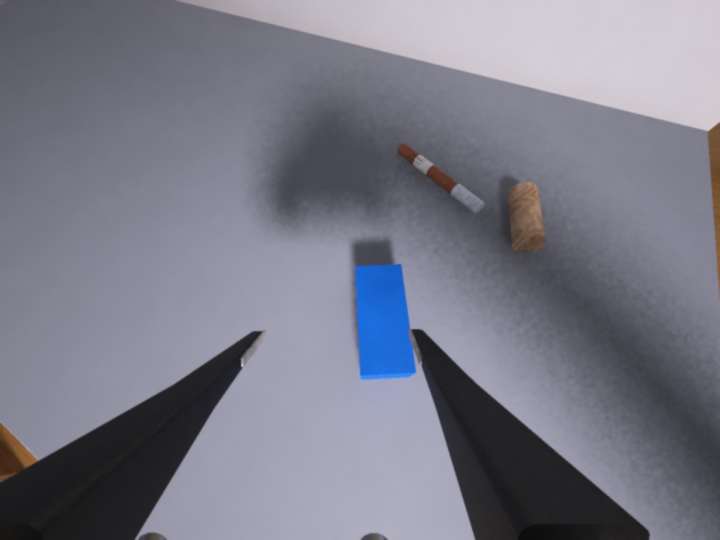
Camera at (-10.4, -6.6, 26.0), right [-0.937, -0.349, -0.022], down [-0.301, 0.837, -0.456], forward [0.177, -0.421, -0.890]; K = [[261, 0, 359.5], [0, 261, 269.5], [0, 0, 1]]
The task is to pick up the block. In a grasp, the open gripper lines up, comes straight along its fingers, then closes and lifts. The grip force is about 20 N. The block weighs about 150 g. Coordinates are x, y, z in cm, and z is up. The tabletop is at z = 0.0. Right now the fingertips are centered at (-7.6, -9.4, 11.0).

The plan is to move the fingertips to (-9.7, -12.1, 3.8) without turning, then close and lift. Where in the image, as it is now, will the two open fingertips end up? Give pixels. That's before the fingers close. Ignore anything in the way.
(332, 333) and (429, 332)

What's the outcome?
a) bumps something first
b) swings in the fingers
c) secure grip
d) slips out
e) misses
c

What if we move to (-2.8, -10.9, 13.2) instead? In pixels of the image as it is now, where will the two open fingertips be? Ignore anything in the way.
(189, 269) and (336, 267)

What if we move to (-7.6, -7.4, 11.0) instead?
(247, 369) and (398, 368)
